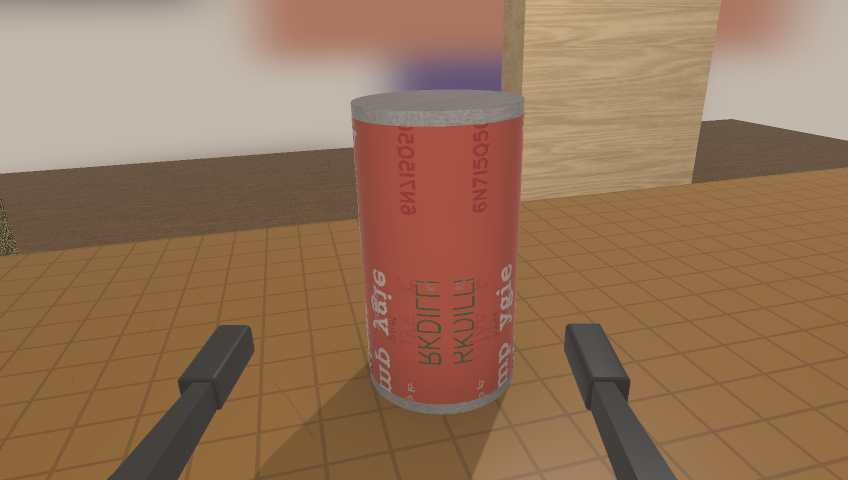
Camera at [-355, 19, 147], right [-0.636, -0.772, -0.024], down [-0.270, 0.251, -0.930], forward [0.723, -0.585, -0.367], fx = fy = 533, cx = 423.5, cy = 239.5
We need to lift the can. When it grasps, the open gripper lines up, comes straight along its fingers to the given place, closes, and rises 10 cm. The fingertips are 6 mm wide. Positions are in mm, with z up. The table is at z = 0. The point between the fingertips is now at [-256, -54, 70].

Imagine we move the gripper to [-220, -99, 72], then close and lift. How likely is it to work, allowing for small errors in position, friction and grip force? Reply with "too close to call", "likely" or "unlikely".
unlikely

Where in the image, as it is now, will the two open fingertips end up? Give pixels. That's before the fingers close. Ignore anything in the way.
[331, 250] and [559, 248]

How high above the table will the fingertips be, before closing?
72 mm

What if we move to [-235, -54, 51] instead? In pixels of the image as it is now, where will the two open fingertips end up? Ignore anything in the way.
[234, 363] and [502, 362]

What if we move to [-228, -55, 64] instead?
[222, 317] and [487, 315]

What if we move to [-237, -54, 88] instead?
[217, 258] and [511, 255]

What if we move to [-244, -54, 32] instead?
[255, 428] and [522, 429]
